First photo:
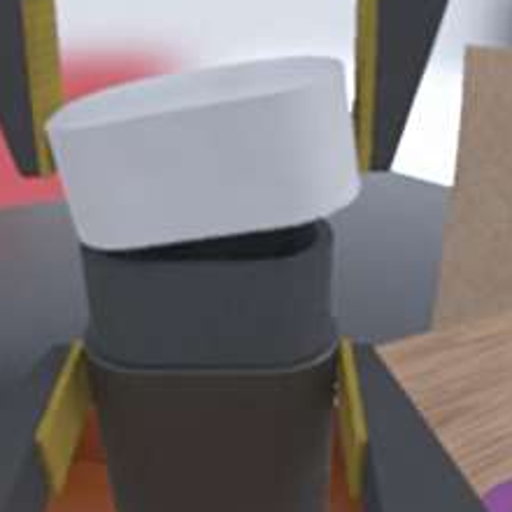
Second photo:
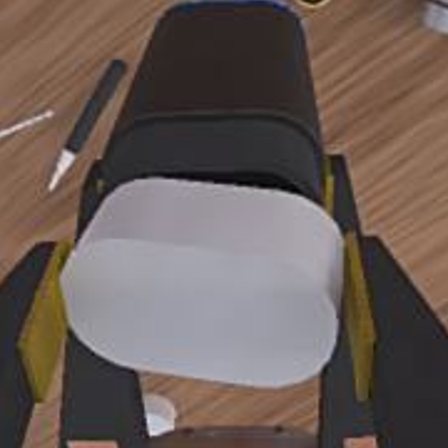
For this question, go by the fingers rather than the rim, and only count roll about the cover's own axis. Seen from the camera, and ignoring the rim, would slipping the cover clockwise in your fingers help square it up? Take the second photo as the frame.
No
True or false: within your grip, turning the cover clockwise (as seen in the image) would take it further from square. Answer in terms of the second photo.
True
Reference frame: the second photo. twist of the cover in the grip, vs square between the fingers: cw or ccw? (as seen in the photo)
cw
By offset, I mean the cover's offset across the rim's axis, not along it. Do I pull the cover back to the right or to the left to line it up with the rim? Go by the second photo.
left
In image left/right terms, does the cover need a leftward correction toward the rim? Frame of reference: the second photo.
Yes
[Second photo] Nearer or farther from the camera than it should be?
farther
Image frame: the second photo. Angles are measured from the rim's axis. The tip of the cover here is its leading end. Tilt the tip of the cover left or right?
Left
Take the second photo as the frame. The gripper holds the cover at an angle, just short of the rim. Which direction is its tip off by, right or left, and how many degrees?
Right, 9 degrees
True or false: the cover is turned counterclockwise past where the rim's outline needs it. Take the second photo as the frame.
False
